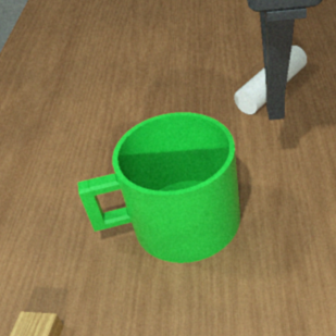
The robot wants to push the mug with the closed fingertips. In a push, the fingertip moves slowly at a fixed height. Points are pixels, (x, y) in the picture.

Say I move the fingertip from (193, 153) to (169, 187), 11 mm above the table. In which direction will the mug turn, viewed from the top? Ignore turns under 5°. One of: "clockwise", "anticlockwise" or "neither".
anticlockwise
